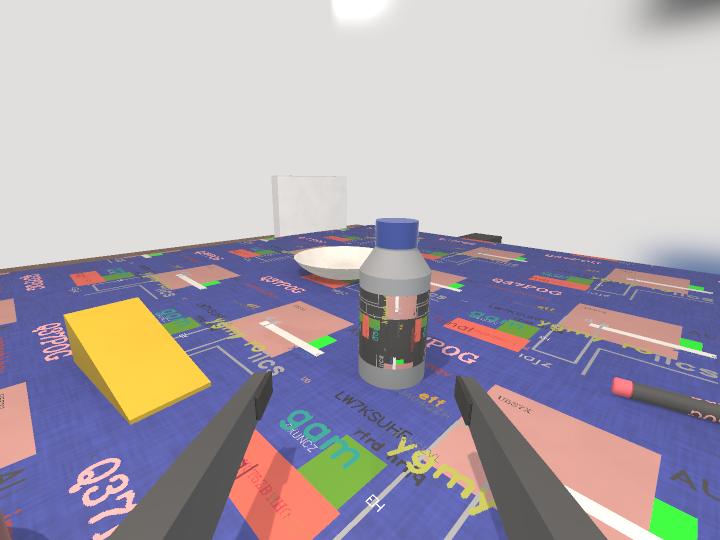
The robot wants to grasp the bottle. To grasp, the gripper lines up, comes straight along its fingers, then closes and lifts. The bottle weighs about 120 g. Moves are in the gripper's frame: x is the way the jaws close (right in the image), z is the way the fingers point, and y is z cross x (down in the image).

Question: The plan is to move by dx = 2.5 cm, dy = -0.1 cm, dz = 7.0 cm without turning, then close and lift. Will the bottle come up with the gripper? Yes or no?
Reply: No
